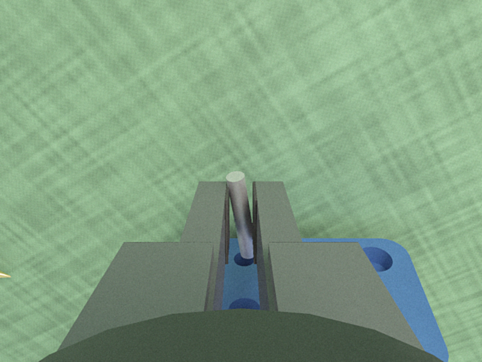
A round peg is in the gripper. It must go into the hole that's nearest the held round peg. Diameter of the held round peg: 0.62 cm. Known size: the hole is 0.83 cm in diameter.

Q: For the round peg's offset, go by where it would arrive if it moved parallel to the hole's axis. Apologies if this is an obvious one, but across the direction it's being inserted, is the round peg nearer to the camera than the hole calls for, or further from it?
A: nearer

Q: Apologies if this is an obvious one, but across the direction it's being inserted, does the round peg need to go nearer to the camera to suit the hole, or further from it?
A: further

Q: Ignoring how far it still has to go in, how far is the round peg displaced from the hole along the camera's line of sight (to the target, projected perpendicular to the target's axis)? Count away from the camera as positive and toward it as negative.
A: -6 mm

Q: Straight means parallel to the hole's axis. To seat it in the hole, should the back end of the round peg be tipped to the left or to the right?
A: right

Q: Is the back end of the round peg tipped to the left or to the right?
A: left

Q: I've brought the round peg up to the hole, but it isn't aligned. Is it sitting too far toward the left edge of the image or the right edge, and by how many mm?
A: The right edge, 2 mm

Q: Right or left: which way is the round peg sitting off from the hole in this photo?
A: right

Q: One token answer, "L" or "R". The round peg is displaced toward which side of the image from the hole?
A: R
